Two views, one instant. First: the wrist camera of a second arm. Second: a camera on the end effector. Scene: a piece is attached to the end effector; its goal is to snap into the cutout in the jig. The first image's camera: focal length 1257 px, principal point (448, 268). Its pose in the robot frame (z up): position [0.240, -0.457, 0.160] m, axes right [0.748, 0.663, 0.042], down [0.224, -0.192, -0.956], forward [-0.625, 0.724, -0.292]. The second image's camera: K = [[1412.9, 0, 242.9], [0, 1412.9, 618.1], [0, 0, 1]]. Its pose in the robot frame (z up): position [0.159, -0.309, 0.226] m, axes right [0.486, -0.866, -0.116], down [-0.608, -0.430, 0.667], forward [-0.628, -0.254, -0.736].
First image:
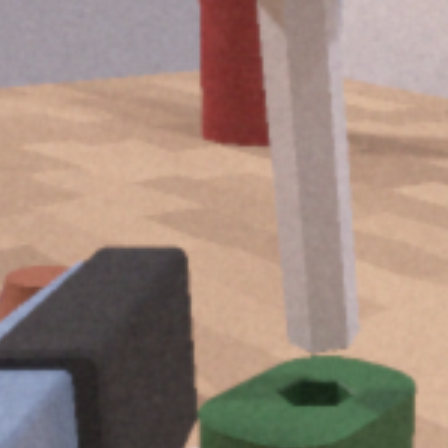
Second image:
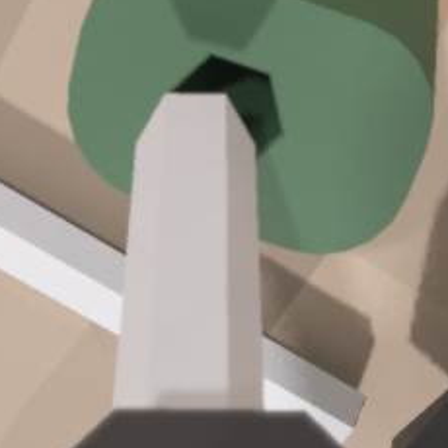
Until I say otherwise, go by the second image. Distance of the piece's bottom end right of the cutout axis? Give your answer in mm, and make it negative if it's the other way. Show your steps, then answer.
Tip at (195, 142), cutout at (225, 114)
Gap along the axis ≈ 9.0 mm
Pushed straight in, it lands at (207, 107)
Its miss has a component of 19.3 px left
Scale that way ≈ 9.34 px/mm
Offset = 19.3 / 9.34 = 2.1 mm
Answer: -2.1
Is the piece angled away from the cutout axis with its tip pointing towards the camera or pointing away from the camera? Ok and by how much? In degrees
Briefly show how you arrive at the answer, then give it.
If it were straight, the piece would be seen about 25° from end-on
It's seen about 26° from end-on
Its back end leans 26 - 25 = 1° away from the camera, so its tip points towards the camera
Answer: towards, 1 degree
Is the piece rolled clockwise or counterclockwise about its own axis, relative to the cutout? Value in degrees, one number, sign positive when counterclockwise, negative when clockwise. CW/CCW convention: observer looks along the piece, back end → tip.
15
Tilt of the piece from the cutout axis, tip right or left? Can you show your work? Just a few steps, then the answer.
Tip at (195, 142)
30 mm back along its center line: (191, 301)
If it were straight, that would be at (147, 285)
The difference has a component of 46.5 px right
At about 11.46 px/mm, that's 46.5 / 11.46 = 4.1 mm
Its back end leans asin(4.1 / 30) = 8° that way, so its tip points left
Answer: left
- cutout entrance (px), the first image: (316, 392)
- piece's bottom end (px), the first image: (324, 338)
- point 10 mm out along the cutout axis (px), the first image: (316, 336)
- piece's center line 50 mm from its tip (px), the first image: (301, 44)
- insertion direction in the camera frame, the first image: [-0.04, 0.96, 0.29]
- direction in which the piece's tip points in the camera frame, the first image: [0.03, 0.92, 0.40]
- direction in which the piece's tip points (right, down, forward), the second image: [-0.01, -0.71, 0.71]
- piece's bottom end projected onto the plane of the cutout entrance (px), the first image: (323, 388)
